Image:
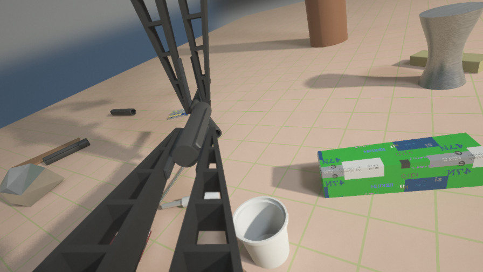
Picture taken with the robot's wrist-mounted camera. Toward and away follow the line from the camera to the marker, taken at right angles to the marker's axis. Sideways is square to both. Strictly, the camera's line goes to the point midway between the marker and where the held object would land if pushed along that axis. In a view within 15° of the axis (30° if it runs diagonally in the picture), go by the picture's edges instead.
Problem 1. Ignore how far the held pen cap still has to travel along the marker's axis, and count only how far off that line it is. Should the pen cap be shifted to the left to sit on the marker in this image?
Yes
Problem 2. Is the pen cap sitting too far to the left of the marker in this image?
No
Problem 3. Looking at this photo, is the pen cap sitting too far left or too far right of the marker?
It's sitting too far right.
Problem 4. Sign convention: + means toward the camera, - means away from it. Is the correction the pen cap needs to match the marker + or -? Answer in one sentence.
The correction is -.
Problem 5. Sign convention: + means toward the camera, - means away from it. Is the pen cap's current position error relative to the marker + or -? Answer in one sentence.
The error is +.
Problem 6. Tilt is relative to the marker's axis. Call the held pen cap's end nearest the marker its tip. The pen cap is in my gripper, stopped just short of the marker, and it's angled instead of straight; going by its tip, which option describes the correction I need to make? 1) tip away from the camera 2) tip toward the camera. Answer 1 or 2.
2
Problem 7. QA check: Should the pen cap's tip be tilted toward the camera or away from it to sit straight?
The tip should be tilted 2° toward the camera.
